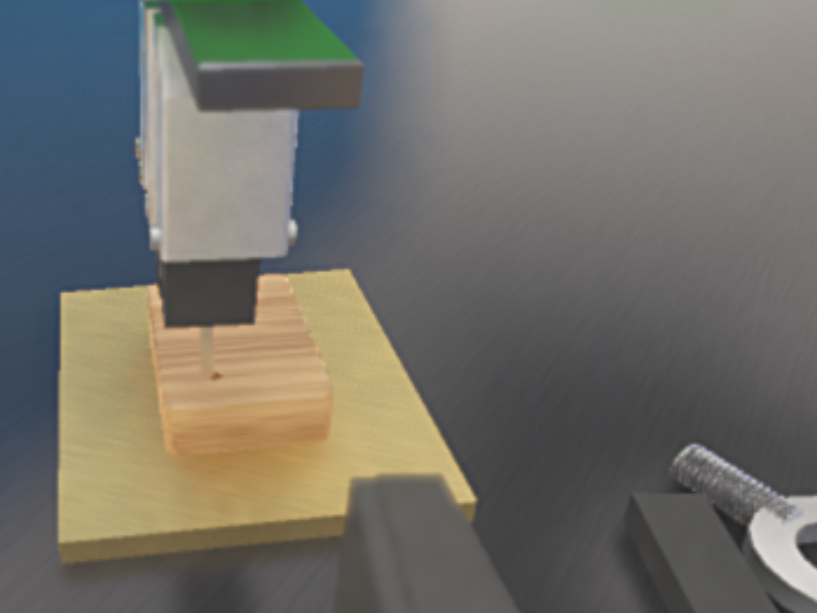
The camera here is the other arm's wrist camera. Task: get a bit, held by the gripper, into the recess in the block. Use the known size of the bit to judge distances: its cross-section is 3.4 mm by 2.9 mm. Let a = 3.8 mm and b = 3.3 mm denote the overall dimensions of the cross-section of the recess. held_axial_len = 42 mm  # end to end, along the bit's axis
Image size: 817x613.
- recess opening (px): (215, 375)
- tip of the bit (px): (207, 375)
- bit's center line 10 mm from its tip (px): (206, 341)
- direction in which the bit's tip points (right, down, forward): [0.05, 0.77, 0.64]
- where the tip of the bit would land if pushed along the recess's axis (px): (207, 382)

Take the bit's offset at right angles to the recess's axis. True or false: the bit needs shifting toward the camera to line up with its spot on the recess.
False

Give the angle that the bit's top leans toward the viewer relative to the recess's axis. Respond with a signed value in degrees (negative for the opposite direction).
5

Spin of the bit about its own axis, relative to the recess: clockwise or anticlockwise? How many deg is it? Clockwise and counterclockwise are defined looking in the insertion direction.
Unclear from this view: probably between 16° clockwise and 55° anticlockwise. A closer look or another angle would help.

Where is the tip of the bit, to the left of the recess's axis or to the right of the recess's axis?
left

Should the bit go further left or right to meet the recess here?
right
